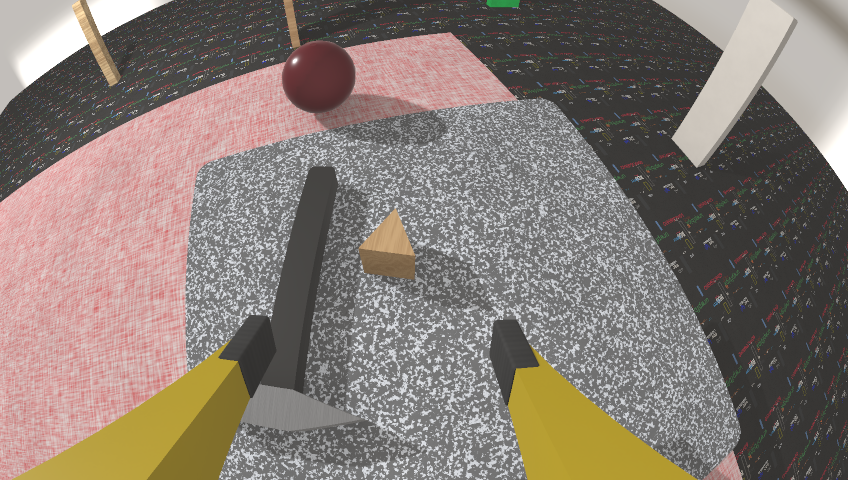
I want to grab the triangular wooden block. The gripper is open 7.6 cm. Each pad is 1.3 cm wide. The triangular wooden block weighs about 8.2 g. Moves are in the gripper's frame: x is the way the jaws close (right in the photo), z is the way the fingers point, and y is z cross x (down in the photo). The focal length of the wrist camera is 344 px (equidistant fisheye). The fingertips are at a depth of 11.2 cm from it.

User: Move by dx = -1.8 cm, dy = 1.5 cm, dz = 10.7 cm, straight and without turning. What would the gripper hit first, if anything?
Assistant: The hammer

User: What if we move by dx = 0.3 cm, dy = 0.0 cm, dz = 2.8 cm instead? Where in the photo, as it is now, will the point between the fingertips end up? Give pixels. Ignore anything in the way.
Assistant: [391, 300]

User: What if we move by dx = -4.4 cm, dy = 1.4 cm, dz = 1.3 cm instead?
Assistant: [275, 343]
